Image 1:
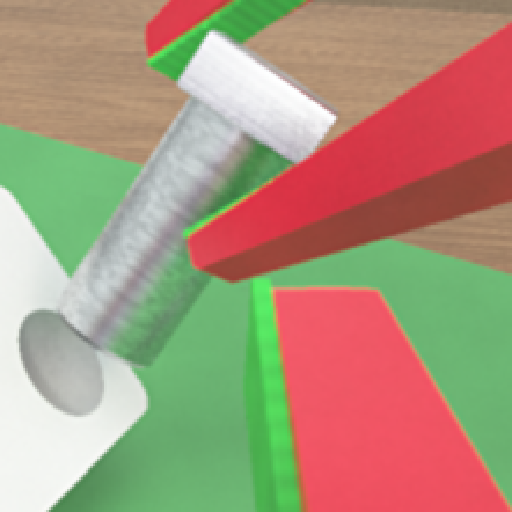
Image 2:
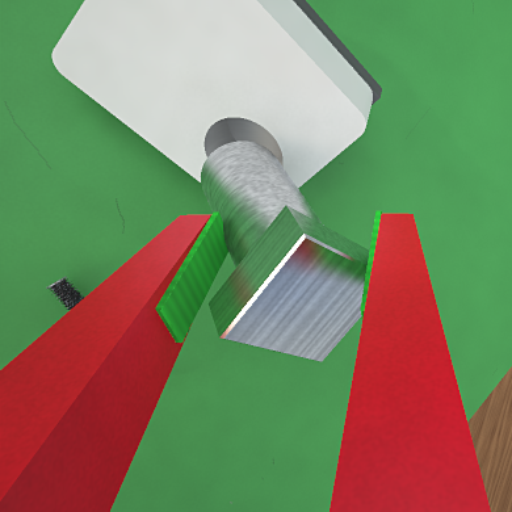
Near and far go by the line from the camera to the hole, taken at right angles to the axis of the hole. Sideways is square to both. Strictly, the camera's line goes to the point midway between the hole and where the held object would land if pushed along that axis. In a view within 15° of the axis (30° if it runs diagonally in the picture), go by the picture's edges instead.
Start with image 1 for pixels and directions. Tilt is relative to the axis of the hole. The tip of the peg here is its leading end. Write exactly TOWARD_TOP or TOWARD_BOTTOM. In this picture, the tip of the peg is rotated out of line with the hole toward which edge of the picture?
TOWARD_BOTTOM
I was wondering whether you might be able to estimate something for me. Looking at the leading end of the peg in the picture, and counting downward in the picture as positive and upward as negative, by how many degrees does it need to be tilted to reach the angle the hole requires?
-24°
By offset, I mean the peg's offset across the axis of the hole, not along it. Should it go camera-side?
Yes.
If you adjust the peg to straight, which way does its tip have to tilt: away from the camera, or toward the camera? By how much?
Away from the camera, 20 degrees
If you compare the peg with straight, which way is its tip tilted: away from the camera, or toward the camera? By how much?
Toward the camera, 20 degrees
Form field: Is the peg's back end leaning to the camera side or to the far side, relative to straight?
The back end leans 20° to the far side.
